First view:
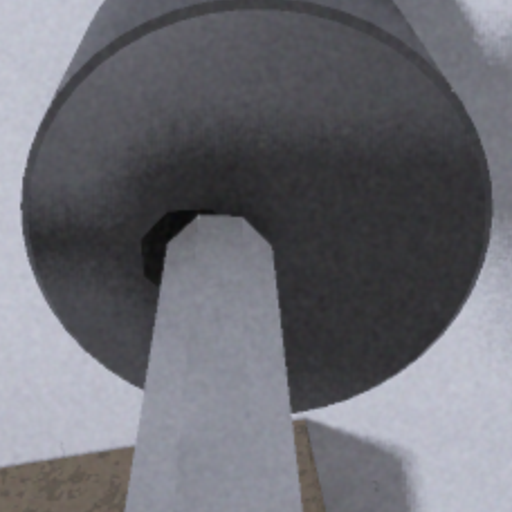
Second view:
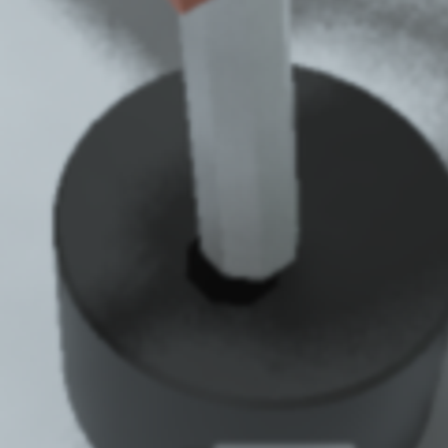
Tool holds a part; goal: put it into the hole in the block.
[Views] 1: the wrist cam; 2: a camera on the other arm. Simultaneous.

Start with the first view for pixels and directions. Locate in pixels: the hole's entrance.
(193, 255)
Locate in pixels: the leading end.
(219, 263)
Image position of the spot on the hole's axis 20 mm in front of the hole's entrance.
(187, 347)
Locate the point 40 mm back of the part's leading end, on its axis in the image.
(215, 451)
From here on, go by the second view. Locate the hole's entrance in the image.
(232, 265)
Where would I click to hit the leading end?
(250, 242)
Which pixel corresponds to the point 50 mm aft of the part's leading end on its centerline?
(235, 23)
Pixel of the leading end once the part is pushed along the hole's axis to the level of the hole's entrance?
(249, 251)
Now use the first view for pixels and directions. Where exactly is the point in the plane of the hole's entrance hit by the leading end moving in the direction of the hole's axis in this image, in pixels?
(219, 252)
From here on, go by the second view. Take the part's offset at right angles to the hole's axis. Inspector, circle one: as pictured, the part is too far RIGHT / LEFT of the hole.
Right
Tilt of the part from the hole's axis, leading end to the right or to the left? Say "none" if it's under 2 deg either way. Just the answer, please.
right
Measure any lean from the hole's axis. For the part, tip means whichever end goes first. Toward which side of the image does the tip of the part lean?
Right
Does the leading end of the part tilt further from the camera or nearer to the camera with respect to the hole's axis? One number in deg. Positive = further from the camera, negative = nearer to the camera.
-5
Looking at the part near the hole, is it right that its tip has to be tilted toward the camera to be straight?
No
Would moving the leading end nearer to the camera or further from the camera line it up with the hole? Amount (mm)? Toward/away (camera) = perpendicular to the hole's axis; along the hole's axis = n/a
nearer, 2.9 mm
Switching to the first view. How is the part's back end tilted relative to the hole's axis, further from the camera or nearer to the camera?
nearer
